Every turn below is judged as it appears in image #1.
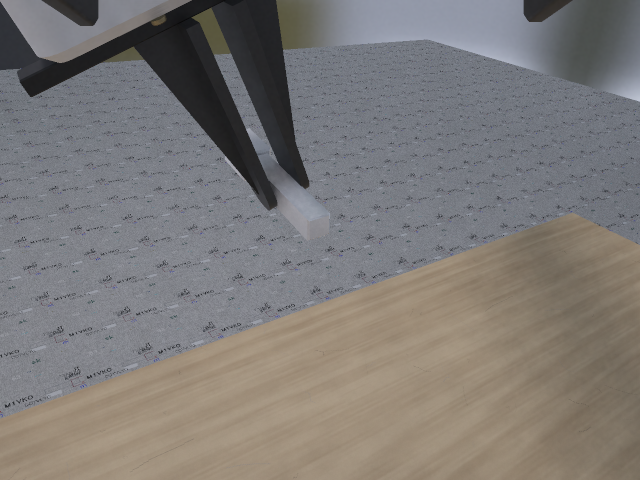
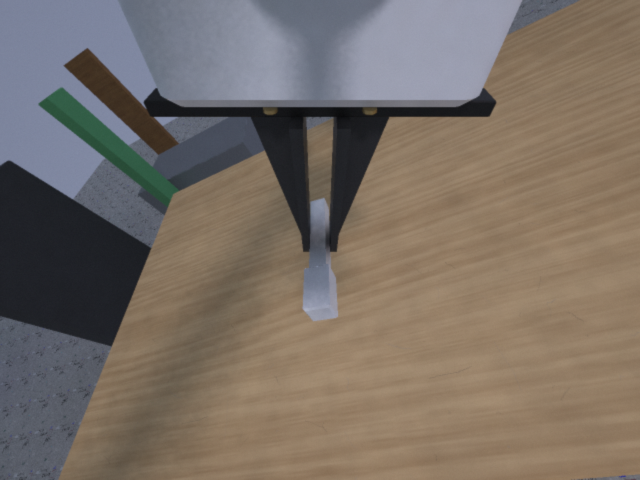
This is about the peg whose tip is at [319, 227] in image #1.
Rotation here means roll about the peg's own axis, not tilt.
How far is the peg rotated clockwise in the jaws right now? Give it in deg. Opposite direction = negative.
19
